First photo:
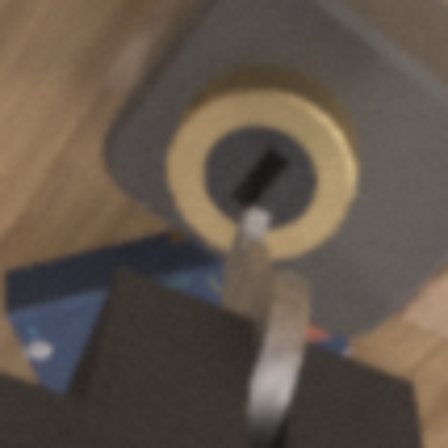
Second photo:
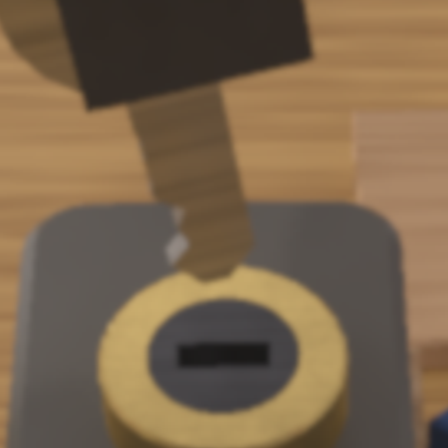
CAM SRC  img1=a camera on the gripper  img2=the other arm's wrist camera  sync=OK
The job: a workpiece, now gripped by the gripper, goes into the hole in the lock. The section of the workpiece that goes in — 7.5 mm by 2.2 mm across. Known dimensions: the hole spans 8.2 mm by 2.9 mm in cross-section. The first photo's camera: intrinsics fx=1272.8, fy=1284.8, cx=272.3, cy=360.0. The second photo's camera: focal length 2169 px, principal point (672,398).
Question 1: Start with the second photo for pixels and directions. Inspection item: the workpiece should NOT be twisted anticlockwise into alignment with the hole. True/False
True

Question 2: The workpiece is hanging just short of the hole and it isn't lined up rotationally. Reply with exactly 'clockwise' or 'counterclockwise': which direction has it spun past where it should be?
counterclockwise

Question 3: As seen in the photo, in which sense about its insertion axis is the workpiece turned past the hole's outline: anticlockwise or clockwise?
anticlockwise

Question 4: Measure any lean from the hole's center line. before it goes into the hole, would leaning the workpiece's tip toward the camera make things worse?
yes

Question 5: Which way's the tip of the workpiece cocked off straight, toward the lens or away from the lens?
Toward

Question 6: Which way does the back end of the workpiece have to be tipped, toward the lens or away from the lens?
Toward the lens

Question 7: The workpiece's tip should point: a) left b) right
a

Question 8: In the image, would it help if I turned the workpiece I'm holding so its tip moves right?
No
